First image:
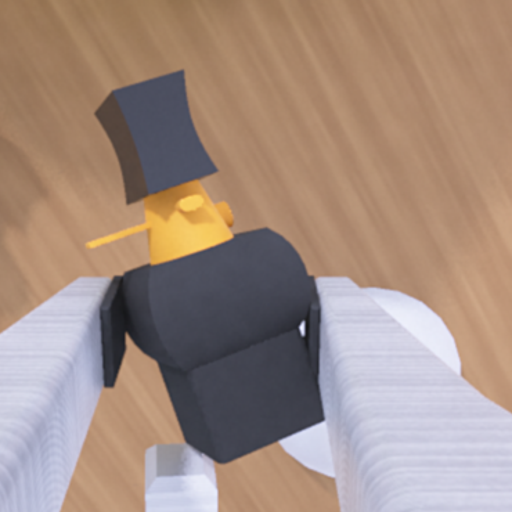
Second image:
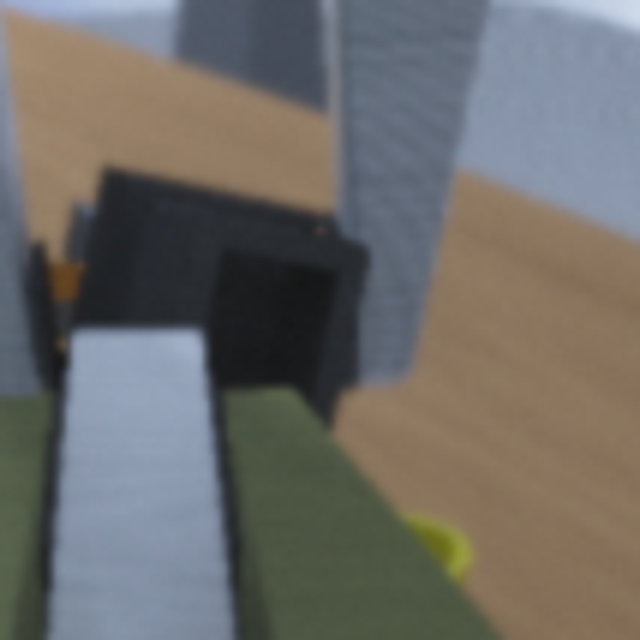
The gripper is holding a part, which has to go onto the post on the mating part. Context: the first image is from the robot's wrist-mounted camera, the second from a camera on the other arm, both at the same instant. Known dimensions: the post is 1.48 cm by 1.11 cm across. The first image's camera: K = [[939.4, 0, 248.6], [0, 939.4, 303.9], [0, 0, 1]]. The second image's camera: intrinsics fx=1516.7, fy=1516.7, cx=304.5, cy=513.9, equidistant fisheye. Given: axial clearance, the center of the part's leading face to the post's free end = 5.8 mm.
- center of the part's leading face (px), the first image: [254, 431]
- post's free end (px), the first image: [179, 459]
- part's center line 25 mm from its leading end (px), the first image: [202, 282]
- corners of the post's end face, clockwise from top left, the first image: [156, 444], [200, 442], [204, 474], [156, 477]
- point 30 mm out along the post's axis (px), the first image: [174, 281]
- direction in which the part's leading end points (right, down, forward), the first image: [0.32, 0.94, 0.11]
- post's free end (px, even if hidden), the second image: [137, 399]
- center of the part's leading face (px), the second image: [264, 342]
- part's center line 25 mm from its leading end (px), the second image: [177, 307]
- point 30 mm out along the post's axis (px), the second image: [136, 283]
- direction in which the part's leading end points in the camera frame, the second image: [0.40, 0.26, -0.88]
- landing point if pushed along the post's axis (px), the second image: [269, 367]
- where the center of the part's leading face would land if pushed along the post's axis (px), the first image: [254, 464]

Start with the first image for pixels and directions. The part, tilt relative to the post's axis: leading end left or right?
right

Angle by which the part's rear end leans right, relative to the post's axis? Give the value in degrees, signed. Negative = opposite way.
-18

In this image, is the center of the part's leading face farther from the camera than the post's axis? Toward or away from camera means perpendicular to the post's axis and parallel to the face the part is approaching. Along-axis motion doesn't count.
no

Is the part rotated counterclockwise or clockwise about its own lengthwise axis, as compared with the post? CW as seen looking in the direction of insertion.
counterclockwise

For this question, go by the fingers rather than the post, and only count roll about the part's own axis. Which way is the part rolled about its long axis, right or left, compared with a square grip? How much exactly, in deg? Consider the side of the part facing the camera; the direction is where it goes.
19 deg right

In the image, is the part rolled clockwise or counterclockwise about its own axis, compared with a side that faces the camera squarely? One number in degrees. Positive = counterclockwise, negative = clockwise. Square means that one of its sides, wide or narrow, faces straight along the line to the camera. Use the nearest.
+14

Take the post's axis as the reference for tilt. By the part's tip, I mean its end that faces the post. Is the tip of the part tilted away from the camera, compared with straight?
No

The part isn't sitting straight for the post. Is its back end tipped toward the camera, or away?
Away
